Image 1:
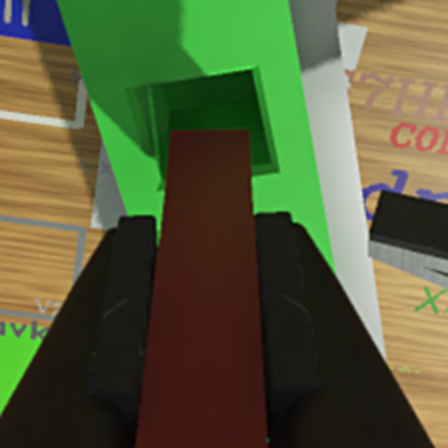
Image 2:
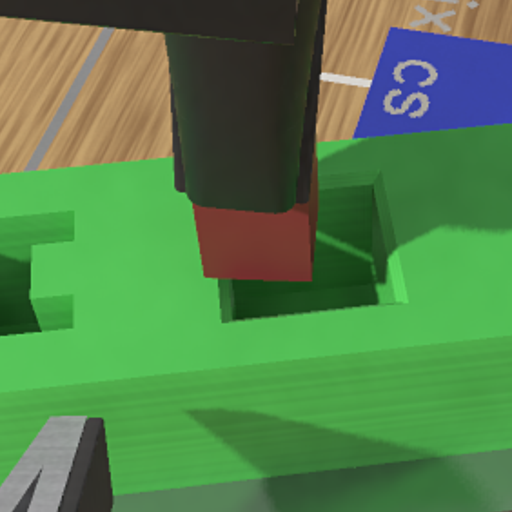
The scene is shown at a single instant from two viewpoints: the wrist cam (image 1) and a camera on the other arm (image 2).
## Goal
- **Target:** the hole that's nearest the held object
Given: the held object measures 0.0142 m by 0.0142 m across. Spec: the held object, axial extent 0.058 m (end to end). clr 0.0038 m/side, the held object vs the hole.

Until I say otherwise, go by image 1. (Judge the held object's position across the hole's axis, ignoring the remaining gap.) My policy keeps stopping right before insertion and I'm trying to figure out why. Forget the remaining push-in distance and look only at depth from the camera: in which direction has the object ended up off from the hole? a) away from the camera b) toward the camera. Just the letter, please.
a
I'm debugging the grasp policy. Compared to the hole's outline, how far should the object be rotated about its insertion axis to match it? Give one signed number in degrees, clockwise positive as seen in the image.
-10.5°
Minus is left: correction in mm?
-1 mm
